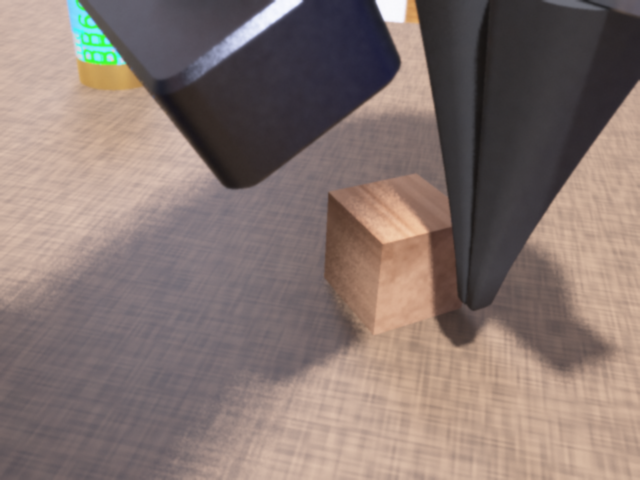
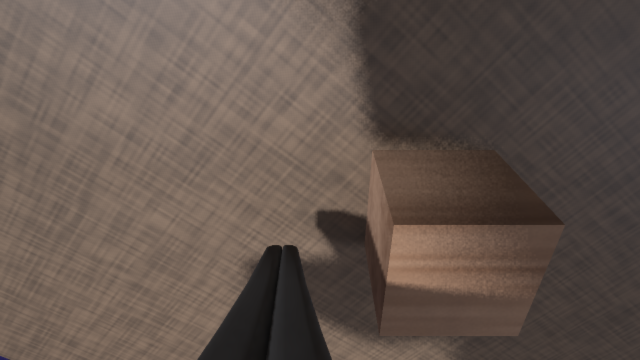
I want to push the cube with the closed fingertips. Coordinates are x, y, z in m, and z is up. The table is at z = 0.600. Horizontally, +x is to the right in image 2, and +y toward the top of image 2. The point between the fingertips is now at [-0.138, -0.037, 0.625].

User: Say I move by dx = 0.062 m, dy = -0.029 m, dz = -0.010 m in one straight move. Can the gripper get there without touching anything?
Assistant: No.
